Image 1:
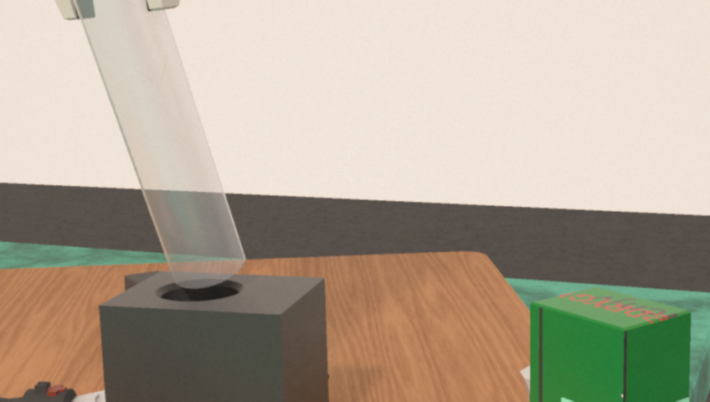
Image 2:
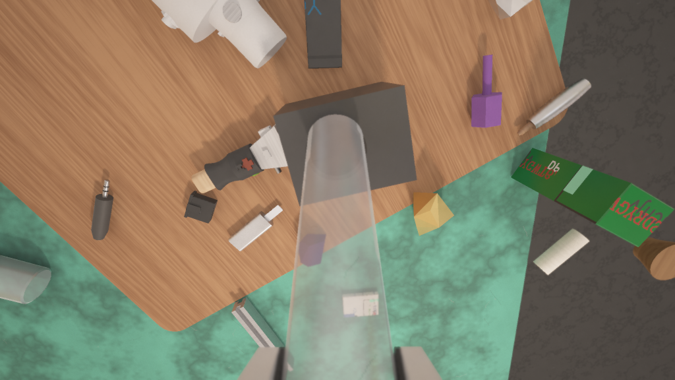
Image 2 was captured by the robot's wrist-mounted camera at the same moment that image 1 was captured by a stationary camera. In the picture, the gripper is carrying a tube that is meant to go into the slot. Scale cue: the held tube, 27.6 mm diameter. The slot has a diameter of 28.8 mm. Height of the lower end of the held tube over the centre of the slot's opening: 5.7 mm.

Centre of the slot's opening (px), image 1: (199, 289)
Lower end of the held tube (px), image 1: (210, 269)
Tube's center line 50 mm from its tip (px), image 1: (170, 151)
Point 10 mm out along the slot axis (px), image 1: (198, 263)
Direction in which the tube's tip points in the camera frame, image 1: [0.23, 0.86, 0.46]
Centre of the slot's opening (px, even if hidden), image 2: (336, 151)
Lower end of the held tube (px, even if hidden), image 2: (335, 138)
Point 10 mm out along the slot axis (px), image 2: (337, 156)
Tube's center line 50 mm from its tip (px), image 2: (336, 209)
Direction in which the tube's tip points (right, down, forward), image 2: [-0.01, -0.67, 0.74]
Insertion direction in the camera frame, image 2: [-0.06, -0.36, 0.93]
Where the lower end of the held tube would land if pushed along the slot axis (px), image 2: (334, 136)
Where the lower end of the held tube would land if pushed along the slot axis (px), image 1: (211, 284)
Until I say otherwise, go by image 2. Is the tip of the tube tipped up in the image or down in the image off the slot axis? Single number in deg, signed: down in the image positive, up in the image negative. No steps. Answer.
-21
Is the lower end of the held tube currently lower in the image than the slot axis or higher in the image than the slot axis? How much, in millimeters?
Higher, 8.2 mm
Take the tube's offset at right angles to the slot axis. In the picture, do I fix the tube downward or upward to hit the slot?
Fix it downward in the picture.
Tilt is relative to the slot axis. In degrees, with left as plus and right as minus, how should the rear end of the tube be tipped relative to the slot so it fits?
-2°
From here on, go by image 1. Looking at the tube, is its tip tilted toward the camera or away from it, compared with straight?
away
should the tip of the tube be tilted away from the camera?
no
